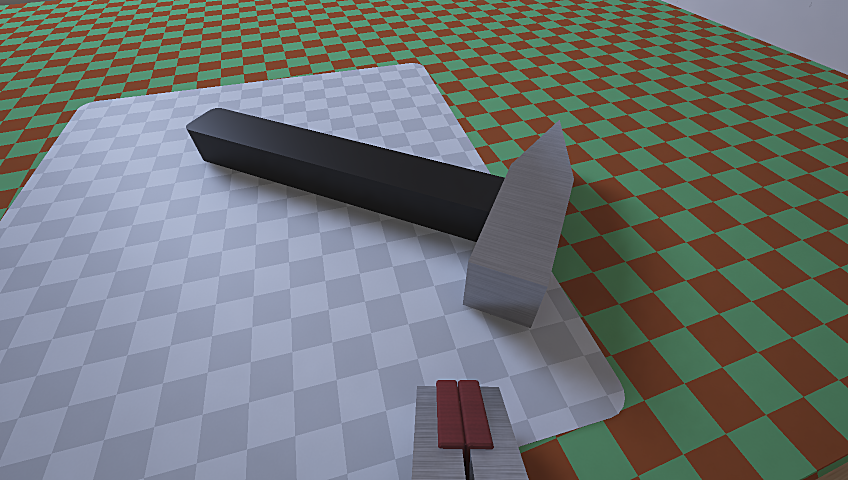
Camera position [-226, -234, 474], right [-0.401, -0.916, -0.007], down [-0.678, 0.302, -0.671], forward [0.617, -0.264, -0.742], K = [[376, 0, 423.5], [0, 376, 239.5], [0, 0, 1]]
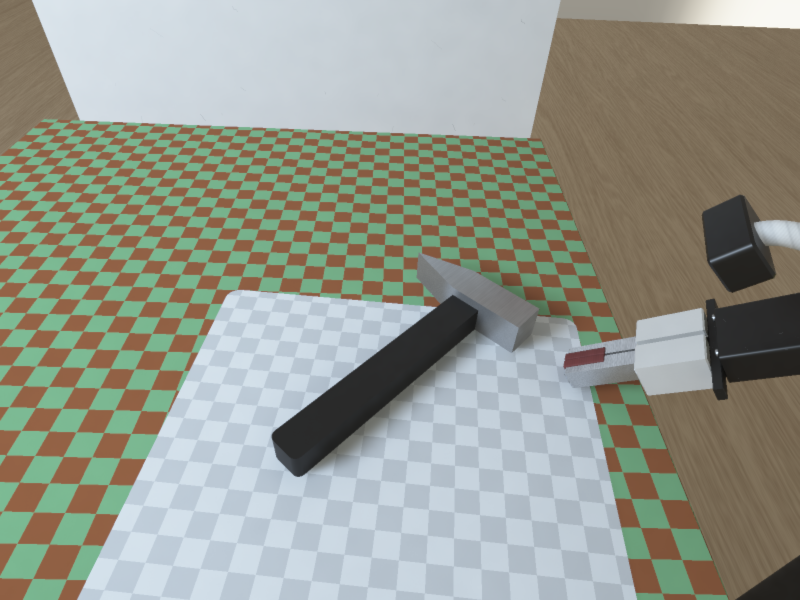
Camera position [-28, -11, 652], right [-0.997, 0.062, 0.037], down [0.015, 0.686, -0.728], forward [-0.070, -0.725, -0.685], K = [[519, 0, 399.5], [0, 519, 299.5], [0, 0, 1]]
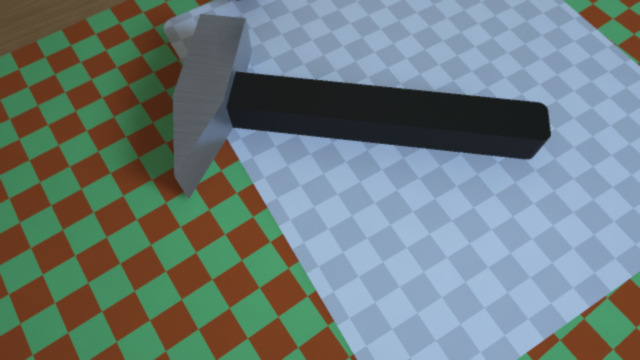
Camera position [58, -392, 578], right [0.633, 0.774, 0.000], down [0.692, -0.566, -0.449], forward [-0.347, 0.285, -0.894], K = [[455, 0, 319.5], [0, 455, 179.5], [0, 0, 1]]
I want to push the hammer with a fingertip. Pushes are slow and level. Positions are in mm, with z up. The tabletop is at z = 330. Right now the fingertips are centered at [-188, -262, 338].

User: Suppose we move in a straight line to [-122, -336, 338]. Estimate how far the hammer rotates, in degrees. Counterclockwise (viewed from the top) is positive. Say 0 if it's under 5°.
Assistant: 24

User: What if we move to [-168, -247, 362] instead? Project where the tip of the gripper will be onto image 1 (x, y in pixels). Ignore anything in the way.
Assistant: [391, 340]

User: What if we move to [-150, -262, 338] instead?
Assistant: [415, 317]

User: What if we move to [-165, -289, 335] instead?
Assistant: [488, 325]
